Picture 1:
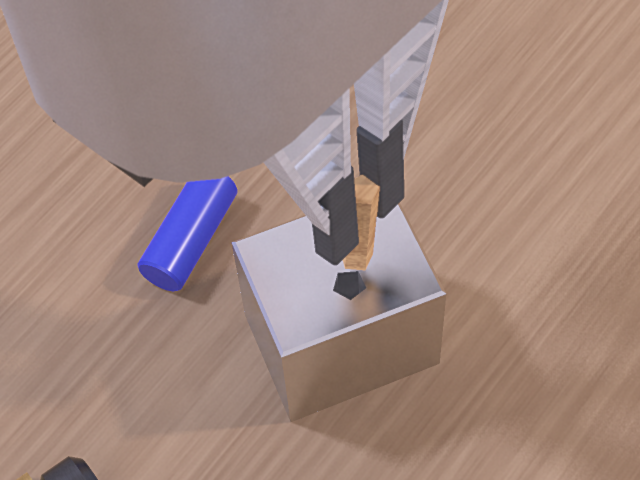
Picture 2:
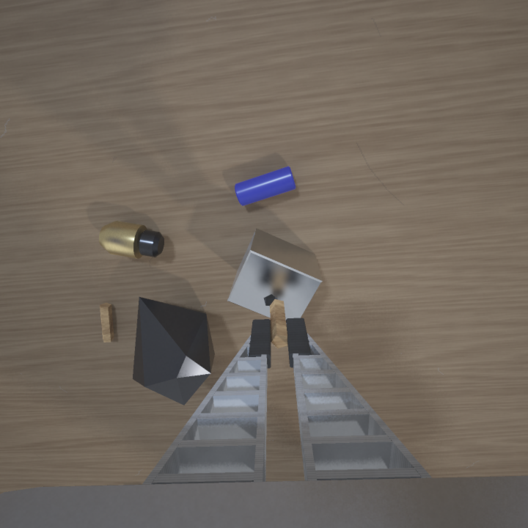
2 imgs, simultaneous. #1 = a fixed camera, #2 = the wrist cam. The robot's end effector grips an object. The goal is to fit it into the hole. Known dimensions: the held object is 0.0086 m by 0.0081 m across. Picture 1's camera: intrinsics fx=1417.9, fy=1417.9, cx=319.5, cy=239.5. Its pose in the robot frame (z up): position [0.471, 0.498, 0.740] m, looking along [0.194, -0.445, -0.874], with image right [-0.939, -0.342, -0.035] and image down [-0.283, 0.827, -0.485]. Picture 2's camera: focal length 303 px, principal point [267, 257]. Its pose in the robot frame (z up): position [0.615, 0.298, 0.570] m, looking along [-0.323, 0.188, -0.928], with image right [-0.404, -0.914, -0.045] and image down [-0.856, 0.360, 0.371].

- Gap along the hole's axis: 7.3 mm
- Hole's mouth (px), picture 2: [270, 300]
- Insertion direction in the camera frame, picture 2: [0.04, -0.37, 0.93]
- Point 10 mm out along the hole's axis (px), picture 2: [270, 309]
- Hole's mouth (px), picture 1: [349, 284]
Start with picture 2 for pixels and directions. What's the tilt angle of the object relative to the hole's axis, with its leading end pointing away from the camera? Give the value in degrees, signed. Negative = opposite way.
-1
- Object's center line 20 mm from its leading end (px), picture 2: [279, 325]
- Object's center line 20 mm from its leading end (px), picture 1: [359, 217]
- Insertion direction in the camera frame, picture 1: [0.03, 0.48, 0.87]
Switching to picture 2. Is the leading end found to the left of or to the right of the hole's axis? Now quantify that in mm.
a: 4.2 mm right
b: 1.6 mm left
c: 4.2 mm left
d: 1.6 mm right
a
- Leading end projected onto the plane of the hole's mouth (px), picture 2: [277, 298]
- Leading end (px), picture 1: [356, 257]
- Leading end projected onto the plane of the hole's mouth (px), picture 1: [356, 270]
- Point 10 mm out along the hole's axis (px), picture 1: [348, 266]
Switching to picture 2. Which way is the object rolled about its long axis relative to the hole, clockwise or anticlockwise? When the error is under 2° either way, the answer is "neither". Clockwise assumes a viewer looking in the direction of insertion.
Anticlockwise
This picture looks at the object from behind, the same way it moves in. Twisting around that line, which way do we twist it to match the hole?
Clockwise.
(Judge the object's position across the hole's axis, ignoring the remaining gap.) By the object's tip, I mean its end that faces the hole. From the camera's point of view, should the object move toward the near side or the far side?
Toward the far side.
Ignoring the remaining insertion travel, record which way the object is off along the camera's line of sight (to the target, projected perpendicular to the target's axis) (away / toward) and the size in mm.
Toward, 1.5 mm
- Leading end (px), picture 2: [277, 305]
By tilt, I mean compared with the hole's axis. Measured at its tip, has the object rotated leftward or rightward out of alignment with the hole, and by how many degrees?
Leftward, 3°
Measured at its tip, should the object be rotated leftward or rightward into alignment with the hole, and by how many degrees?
Rightward, 3°
